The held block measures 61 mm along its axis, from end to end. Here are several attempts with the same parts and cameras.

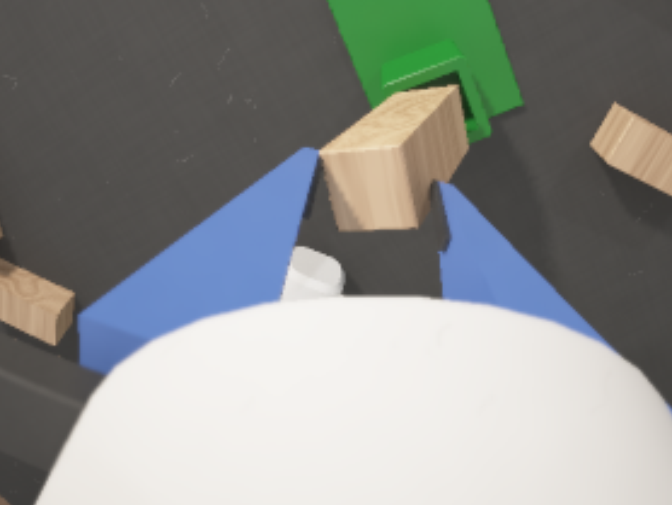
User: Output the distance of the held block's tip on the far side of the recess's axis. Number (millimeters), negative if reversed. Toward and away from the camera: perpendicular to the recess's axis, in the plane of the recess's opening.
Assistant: 0.1
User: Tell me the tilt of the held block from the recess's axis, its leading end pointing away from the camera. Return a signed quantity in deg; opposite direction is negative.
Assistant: 6
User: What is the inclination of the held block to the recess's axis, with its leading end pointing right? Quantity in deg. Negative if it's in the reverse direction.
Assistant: 19
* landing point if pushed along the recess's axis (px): [430, 113]

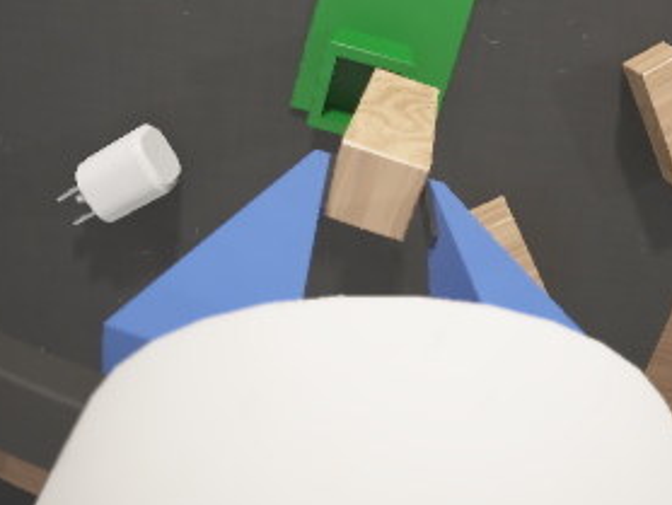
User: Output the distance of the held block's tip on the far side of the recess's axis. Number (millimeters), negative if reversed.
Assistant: 2.7
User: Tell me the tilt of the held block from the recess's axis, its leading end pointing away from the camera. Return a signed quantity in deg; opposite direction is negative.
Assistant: -4
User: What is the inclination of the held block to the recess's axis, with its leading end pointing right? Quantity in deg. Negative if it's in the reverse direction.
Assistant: 7
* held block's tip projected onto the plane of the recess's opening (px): [397, 103]

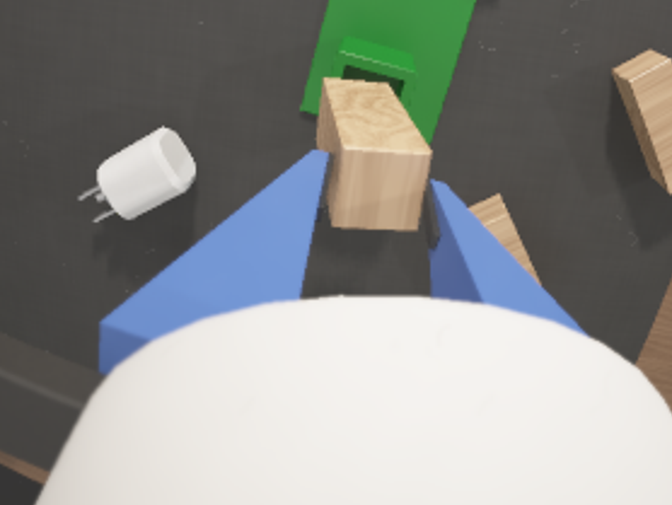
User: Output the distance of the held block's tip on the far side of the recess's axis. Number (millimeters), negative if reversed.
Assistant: -1.5
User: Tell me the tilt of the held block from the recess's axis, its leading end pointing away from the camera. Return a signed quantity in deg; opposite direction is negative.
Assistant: -1
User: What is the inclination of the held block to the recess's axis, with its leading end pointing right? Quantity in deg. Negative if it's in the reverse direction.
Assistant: -10
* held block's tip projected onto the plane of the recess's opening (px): [353, 95]

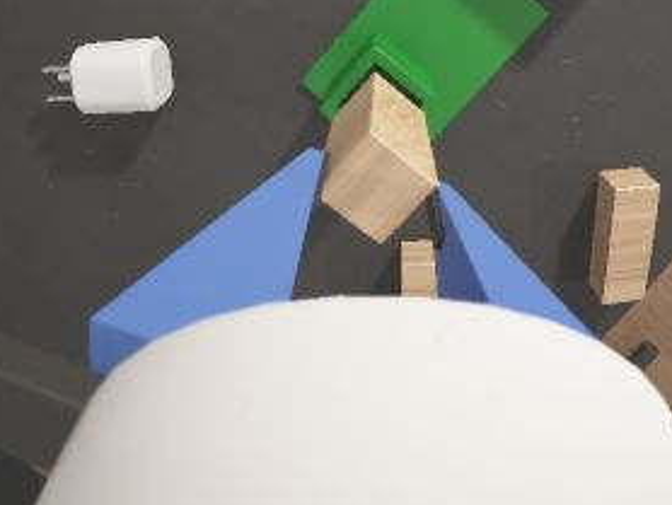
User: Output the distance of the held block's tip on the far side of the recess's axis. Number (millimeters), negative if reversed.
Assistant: 0.0
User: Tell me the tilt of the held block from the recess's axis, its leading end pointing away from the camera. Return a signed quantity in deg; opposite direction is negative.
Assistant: 0
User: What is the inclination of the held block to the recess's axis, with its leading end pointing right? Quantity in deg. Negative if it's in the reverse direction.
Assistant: 0
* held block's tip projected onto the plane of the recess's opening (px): [378, 106]

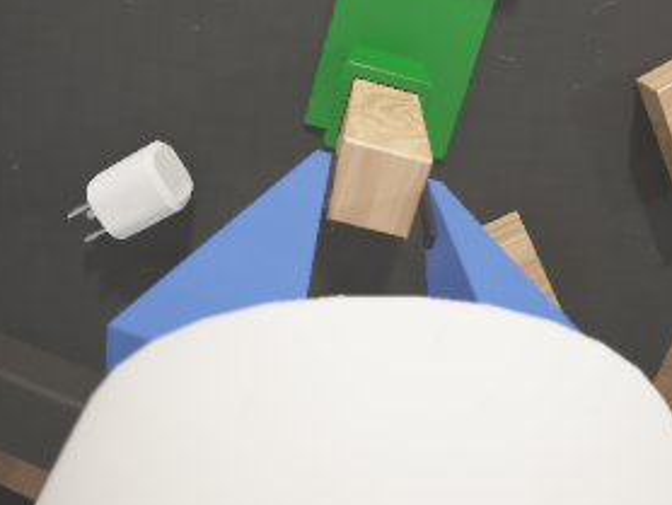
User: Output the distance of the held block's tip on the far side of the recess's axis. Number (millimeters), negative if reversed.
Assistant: 0.0
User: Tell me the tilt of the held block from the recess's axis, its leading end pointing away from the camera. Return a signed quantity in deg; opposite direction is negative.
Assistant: 0
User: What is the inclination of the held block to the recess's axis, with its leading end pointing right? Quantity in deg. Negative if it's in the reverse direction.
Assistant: 0
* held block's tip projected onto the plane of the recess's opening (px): [377, 115]

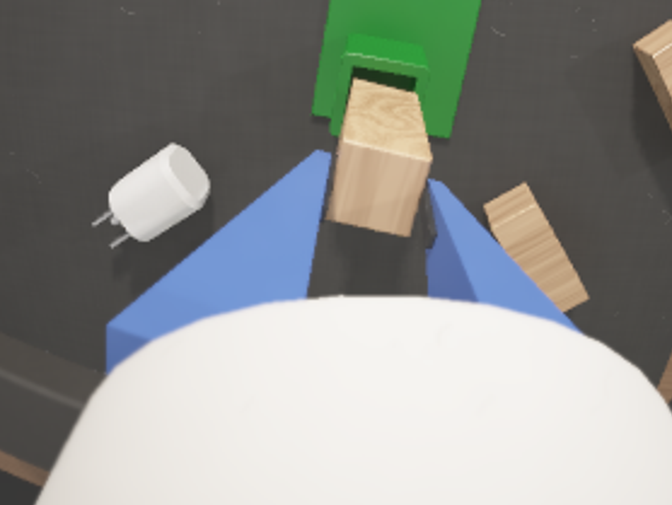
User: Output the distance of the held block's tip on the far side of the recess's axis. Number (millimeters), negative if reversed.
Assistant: 2.4
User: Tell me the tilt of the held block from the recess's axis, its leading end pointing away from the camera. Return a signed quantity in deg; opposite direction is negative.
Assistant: 2
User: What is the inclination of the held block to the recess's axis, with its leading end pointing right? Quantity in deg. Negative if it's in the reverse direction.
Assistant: 0
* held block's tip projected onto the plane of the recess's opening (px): [377, 108]
